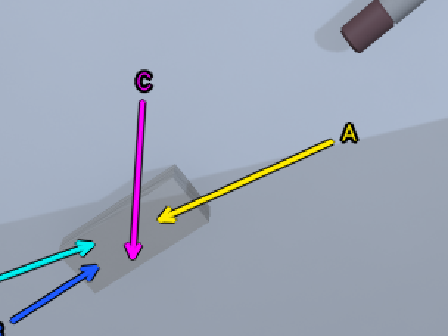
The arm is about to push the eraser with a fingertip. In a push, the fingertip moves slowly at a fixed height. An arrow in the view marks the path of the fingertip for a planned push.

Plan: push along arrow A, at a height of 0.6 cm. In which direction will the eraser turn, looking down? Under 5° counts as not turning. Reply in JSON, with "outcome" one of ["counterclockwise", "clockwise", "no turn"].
{"outcome": "no turn"}
